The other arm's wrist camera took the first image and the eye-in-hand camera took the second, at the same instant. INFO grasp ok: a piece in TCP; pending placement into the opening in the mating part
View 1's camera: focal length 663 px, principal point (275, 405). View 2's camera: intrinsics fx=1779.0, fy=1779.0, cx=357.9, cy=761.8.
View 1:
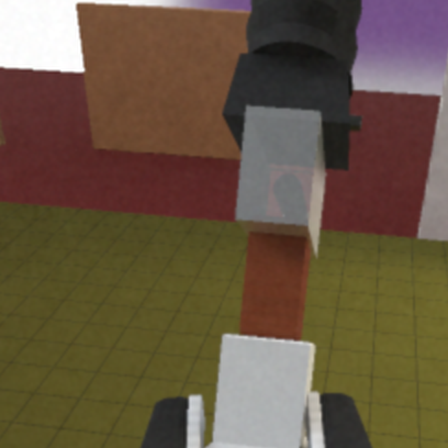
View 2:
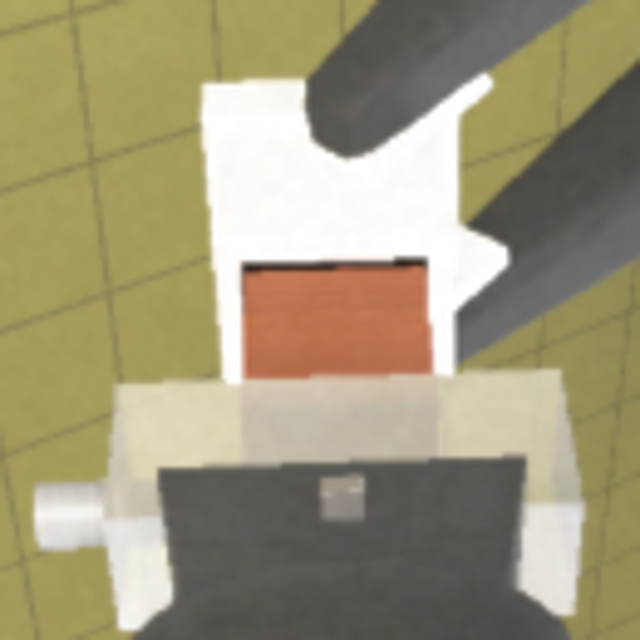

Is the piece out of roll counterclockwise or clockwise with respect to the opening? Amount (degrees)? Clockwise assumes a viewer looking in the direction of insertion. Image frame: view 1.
0°
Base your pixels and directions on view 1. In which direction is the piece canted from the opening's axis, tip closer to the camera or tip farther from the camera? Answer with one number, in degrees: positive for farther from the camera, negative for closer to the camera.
0
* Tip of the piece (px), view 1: (271, 338)
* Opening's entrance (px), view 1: (272, 339)
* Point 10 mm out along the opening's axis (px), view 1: (277, 288)
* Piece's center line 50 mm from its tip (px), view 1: (299, 75)
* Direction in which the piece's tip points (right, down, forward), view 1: [-0.10, 0.99, 0.09]
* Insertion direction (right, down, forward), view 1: [-0.10, 0.99, 0.09]
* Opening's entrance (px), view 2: (336, 312)
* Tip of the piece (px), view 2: (336, 315)
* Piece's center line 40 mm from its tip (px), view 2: (346, 592)
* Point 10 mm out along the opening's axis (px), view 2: (338, 373)
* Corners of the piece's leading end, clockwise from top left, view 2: (248, 272), (421, 266), (420, 355), (255, 361)
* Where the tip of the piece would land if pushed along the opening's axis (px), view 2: (336, 314)
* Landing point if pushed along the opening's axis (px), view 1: (271, 339)
